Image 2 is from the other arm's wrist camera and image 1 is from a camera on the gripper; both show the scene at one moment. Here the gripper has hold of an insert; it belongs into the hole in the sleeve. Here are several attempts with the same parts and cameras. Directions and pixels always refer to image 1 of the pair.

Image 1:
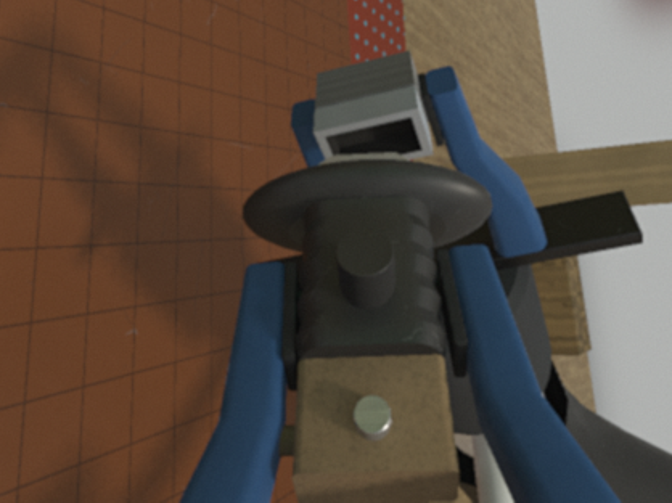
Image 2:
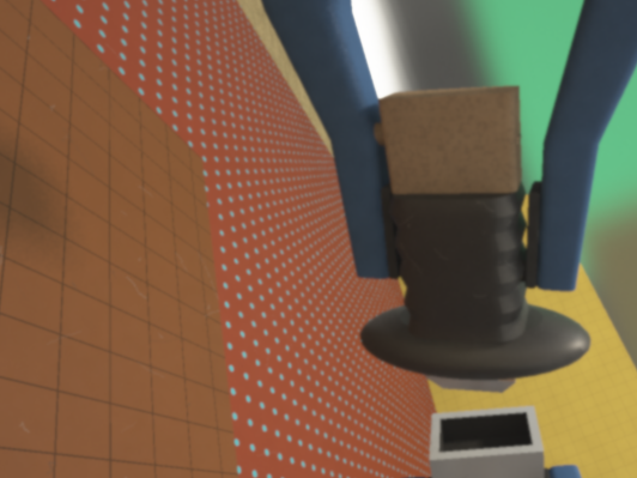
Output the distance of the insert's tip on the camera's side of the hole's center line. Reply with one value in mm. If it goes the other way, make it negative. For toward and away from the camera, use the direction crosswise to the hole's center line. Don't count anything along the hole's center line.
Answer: 4

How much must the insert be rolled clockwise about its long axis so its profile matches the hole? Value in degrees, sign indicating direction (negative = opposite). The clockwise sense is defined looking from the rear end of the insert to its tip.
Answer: -13

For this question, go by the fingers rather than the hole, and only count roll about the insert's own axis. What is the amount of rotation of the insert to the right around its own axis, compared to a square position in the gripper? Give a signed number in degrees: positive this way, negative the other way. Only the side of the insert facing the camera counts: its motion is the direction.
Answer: 0

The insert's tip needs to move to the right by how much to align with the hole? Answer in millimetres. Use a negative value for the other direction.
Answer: 2
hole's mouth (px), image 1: (374, 143)
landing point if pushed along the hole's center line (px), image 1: (363, 130)

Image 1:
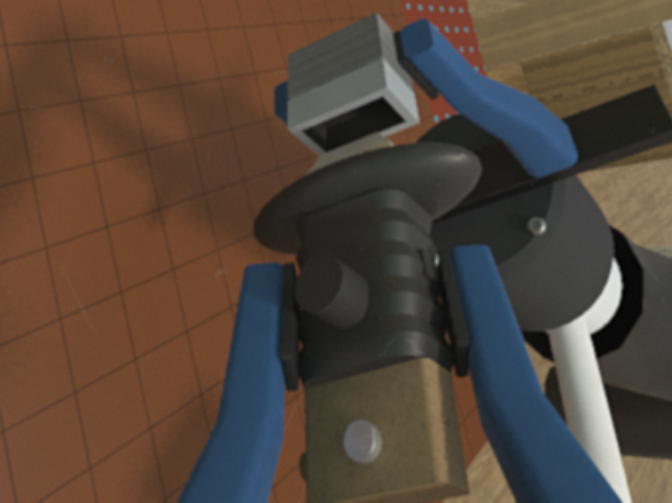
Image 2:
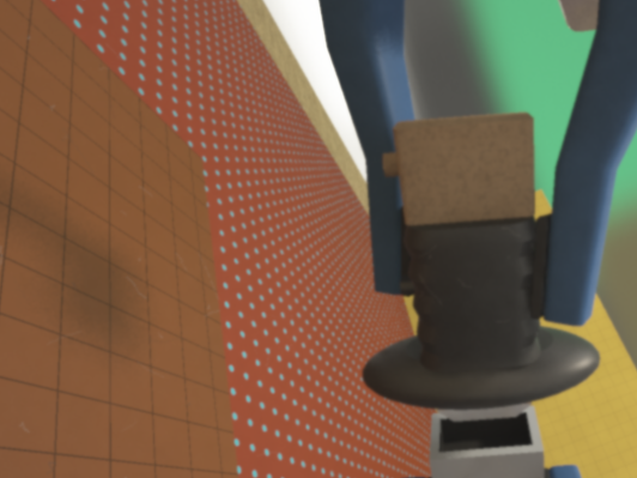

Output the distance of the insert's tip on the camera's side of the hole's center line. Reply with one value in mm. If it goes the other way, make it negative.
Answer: 0

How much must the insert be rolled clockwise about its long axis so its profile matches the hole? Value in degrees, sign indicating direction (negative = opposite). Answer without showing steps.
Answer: 0

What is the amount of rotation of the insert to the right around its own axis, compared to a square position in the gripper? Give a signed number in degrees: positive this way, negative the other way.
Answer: -28

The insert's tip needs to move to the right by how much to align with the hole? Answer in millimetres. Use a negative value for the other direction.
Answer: 0
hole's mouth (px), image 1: (353, 126)
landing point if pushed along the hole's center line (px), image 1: (355, 125)

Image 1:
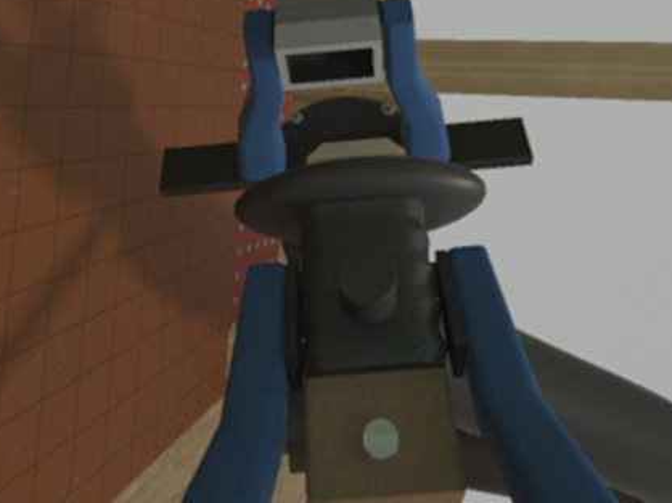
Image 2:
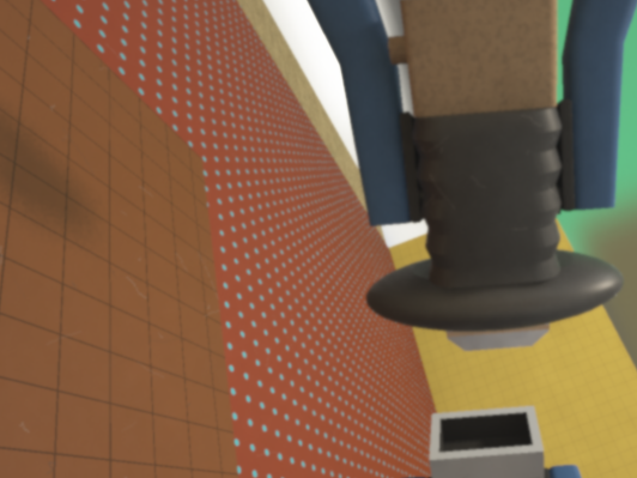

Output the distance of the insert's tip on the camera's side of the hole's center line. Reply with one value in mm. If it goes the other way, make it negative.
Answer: 0

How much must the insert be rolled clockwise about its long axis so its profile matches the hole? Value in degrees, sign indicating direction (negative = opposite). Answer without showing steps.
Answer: 0

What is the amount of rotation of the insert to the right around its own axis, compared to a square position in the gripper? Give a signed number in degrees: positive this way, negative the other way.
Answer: 0

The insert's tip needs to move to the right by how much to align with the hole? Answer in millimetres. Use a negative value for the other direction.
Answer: -4
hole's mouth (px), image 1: (330, 66)
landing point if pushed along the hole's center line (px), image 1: (347, 64)

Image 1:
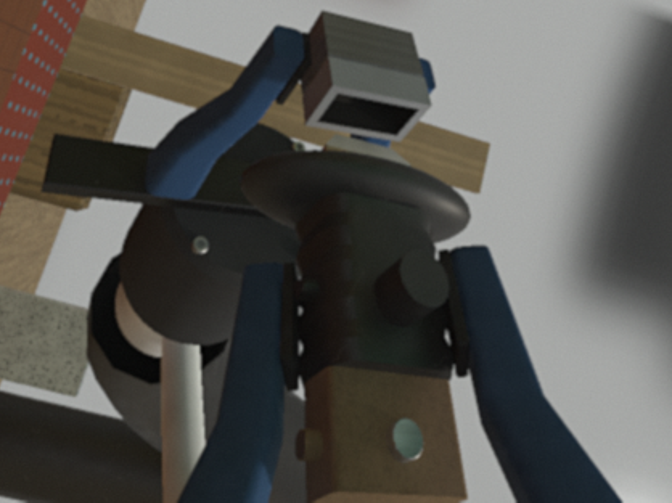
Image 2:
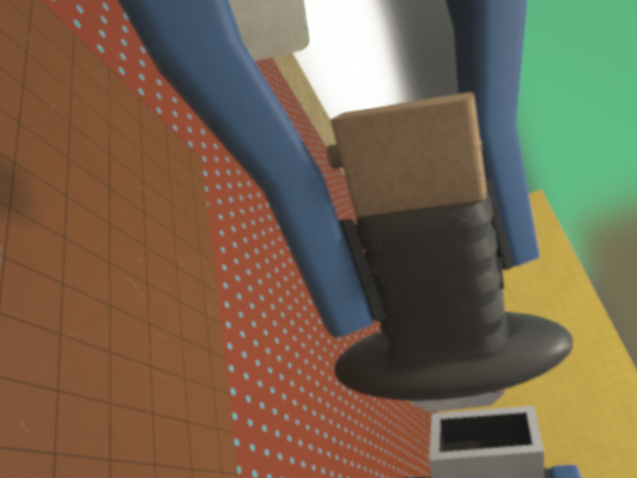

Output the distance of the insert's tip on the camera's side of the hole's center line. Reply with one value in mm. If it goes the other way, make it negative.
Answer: 3

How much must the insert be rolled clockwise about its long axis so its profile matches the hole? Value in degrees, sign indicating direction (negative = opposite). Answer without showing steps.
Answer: -2

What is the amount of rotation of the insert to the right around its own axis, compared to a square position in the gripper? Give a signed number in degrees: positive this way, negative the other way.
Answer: 32

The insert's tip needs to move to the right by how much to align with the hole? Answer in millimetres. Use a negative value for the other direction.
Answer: 4
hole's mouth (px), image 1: (368, 115)
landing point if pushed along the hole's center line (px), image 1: (350, 112)

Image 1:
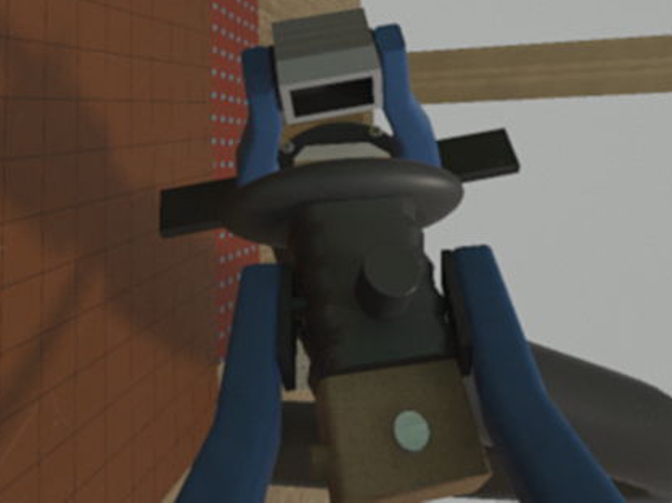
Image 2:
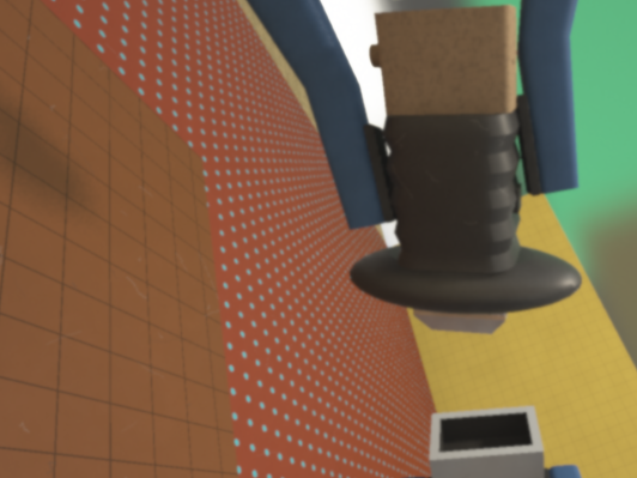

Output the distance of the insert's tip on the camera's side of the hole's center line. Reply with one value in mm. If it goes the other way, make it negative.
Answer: 10

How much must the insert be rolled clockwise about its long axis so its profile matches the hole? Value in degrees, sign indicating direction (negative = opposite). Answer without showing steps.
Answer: -13

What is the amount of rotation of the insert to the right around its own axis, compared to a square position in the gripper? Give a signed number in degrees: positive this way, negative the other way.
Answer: 13

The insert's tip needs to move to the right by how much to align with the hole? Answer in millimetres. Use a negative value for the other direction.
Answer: 2
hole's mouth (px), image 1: (332, 97)
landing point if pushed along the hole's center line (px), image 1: (319, 74)

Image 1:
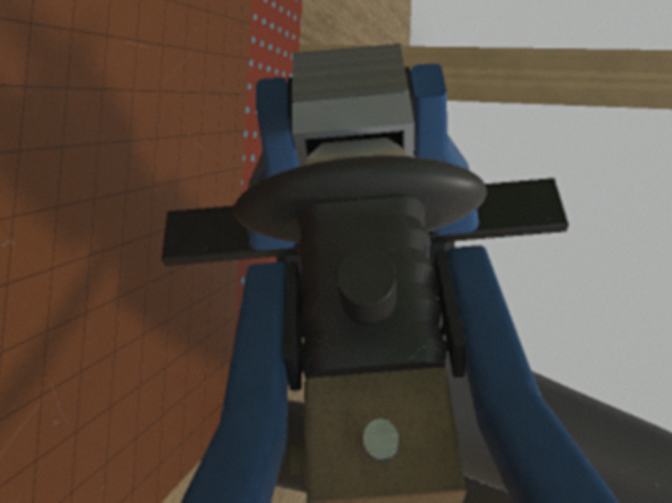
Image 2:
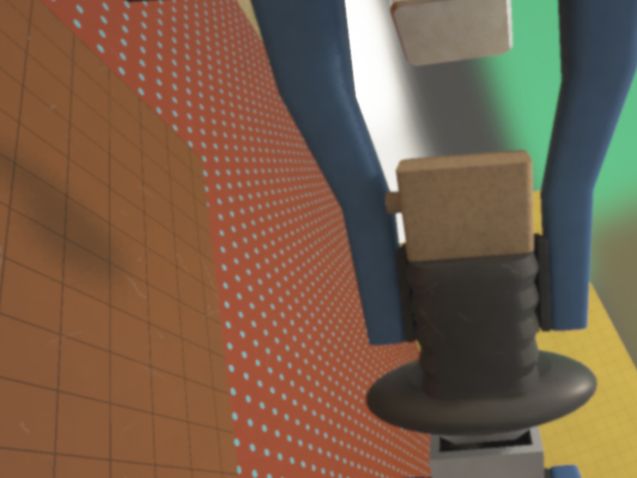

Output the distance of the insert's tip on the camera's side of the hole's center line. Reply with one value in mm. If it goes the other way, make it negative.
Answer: 0

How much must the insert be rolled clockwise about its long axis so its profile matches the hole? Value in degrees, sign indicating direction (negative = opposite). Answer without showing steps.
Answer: 0

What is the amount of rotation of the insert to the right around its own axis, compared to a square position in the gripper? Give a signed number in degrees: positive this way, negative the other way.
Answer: 0

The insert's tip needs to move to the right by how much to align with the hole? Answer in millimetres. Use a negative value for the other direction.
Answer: 0
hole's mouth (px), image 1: (355, 149)
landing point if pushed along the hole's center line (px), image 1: (355, 149)
